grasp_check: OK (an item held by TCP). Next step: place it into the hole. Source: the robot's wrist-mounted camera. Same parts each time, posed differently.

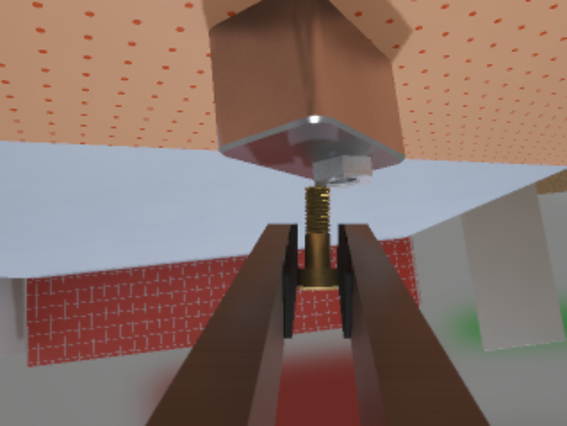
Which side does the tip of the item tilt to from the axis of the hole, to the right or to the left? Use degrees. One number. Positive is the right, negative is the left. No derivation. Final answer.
7
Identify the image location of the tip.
(317, 188)

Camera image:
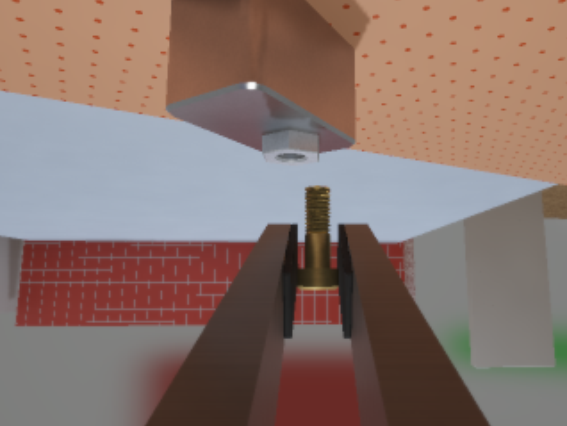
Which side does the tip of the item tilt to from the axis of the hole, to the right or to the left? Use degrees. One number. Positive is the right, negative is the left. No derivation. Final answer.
0
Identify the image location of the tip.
(317, 188)

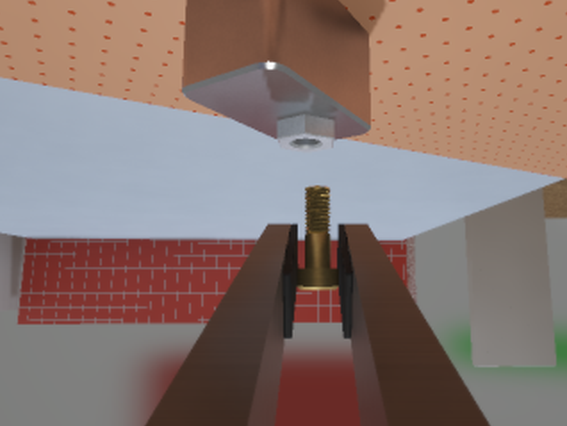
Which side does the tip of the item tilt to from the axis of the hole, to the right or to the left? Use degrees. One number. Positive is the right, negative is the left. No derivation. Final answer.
0
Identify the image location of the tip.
(317, 188)

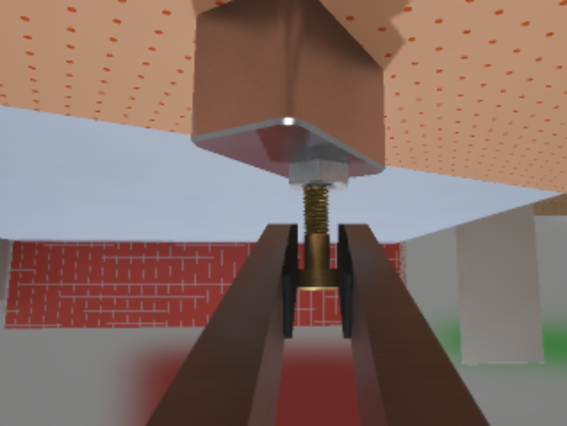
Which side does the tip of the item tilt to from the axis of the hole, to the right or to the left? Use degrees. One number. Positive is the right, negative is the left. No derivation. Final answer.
-1
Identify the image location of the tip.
(315, 188)
